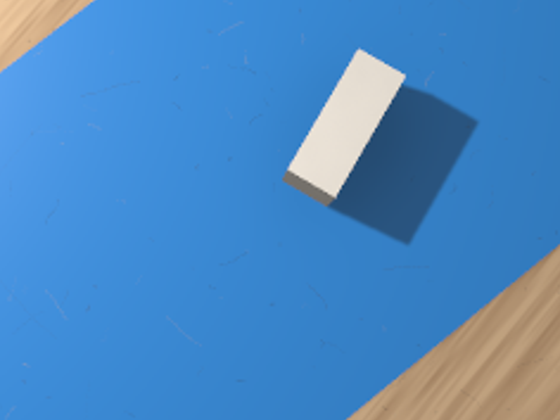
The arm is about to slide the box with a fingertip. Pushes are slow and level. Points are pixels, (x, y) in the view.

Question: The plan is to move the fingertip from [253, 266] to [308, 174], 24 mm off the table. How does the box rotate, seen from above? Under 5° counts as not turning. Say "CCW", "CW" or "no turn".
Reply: no turn
